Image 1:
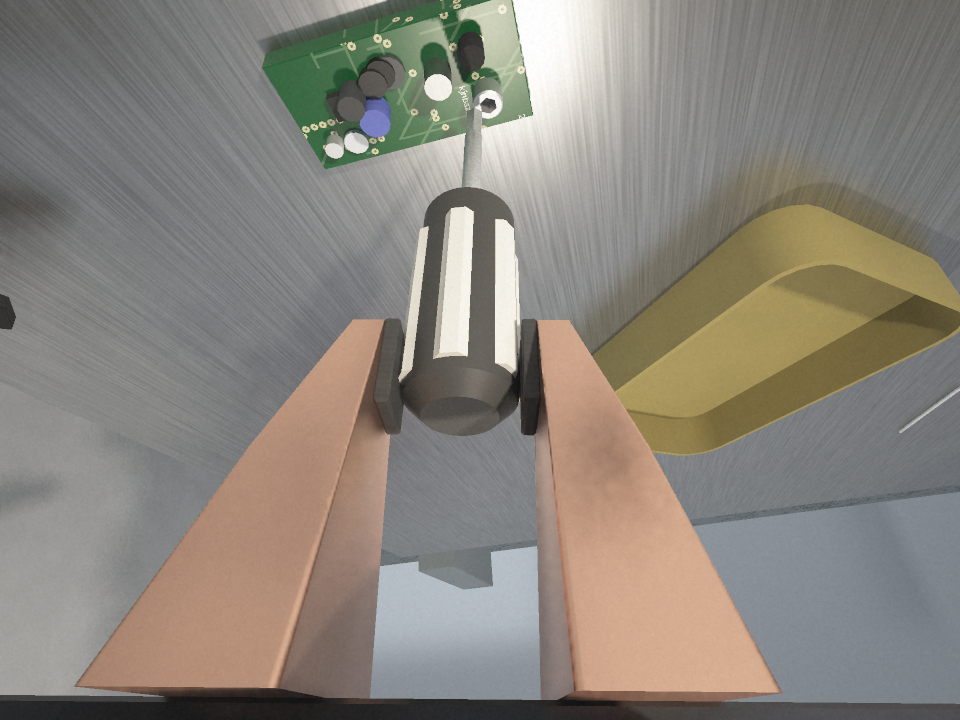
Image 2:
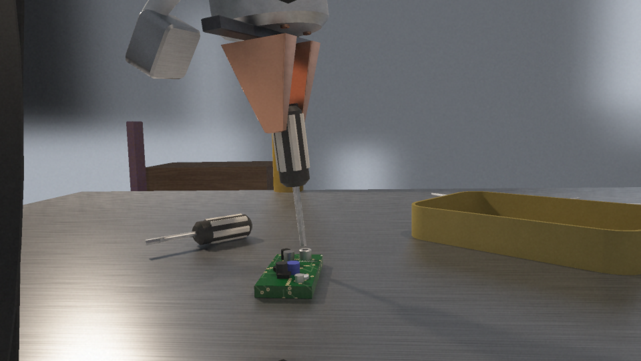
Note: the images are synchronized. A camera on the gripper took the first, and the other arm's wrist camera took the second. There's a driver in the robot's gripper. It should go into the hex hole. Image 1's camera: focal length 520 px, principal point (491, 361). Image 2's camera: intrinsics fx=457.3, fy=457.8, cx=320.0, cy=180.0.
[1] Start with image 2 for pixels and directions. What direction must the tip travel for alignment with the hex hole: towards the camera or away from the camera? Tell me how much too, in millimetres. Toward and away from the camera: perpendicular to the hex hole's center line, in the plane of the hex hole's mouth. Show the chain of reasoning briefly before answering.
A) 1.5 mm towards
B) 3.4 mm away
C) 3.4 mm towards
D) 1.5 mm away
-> Image 2: tip at (303, 245), hex hole at (305, 249)
Image 1: tip at (474, 114), hex hole at (488, 105)
Let g be the gap along the axis, d the offset away from image 2's camera, and s the offset to the right in image 2
s ≈ -1.1 mm
In image 2 it looks 2.2 mm out along the axis: 0.97 g + 0.26 d = 2.2
In image 1 it looks -3.6 mm across the axis (right is positive): 0.96 d + 0.27 s = -3.6
Solving: g = 3.2 mm, d = -3.4 mm
=> B

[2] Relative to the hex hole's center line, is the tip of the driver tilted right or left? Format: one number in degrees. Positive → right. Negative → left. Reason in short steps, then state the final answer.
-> Tip at (303, 245)
50 mm back along its center line: (293, 166)
If it were straight, that would be at (301, 165)
The difference has a component of 8.3 px left
At about 1.66 px/mm, that's 8.3 / 1.66 = 5.0 mm
Its rear end leans asin(5.0 / 50) = 6° that way, so its tip points right
=> 6
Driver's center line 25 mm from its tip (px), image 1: (471, 176)
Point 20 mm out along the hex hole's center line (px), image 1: (494, 157)
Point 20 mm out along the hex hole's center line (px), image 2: (304, 217)
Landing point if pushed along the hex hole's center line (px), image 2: (303, 250)
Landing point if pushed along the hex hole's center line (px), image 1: (473, 107)

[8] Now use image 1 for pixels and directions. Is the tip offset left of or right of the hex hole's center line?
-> Left
